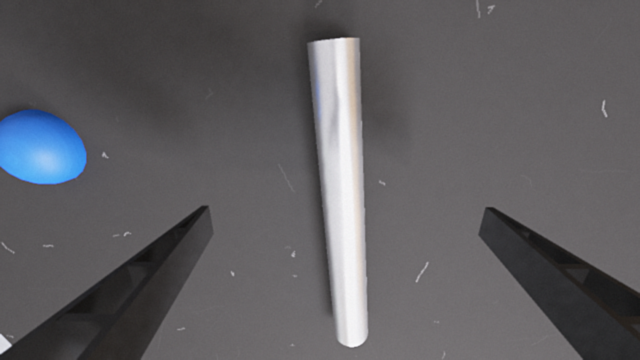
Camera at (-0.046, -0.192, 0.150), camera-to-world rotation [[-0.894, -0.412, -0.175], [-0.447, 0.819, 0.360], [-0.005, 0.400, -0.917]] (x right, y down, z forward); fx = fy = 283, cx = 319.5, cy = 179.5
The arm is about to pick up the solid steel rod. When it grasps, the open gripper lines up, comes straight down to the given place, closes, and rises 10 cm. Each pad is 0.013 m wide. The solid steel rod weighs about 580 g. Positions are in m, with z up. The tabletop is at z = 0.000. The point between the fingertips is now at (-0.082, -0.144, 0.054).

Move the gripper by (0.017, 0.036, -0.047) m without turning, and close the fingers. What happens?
It's held firmly, and lifts cleanly.

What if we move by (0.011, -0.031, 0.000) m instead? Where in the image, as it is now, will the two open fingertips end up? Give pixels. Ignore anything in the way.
(207, 139) and (514, 140)

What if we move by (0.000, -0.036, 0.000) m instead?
(243, 141) and (548, 142)

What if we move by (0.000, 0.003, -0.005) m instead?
(213, 218) and (471, 219)

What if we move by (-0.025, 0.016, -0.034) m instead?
(270, 227) and (467, 228)

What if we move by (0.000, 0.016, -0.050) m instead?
(233, 195) and (418, 196)

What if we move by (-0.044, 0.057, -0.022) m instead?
(269, 306) and (458, 307)

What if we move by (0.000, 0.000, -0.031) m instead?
(234, 186) and (448, 187)

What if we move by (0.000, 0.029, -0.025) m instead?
(211, 238) and (418, 239)
